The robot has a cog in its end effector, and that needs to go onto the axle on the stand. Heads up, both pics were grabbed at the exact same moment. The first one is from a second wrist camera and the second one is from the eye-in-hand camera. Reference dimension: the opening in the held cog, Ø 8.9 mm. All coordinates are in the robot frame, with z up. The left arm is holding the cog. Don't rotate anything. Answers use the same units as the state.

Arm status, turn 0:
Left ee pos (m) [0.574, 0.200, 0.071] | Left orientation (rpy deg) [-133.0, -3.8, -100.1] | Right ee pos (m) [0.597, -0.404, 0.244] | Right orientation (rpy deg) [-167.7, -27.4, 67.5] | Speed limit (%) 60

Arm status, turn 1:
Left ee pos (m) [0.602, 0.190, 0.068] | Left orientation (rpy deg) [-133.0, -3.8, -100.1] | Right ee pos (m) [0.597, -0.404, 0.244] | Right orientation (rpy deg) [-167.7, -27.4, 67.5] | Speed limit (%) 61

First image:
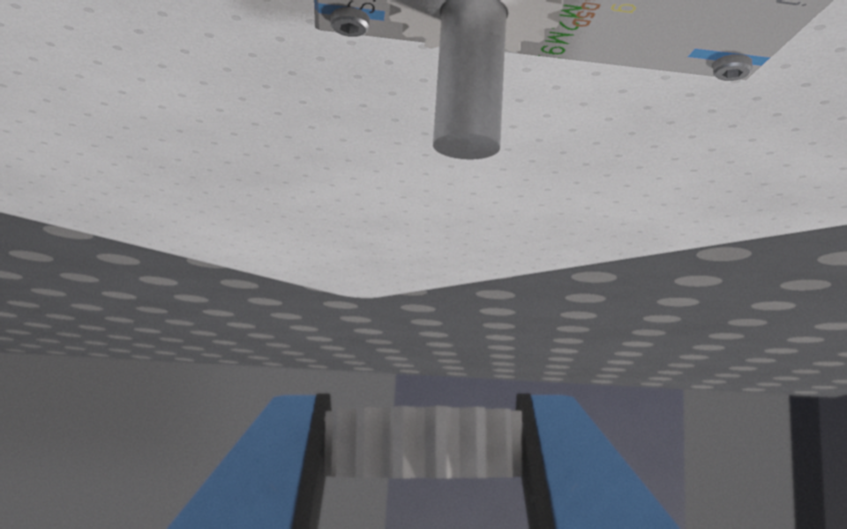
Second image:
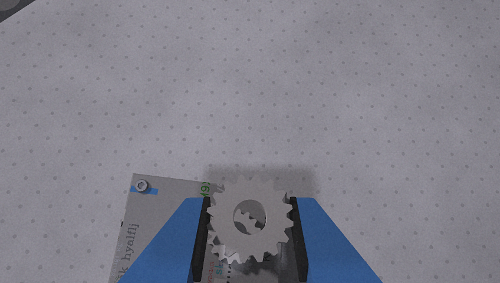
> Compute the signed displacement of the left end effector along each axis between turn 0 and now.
[0.028, -0.010, -0.003]
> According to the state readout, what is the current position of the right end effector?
[0.597, -0.404, 0.244]
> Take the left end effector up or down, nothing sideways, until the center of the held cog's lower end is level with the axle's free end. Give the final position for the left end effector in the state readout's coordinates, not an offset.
[0.602, 0.190, 0.036]
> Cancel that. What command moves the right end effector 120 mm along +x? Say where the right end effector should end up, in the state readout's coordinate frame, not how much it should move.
[0.717, -0.404, 0.244]
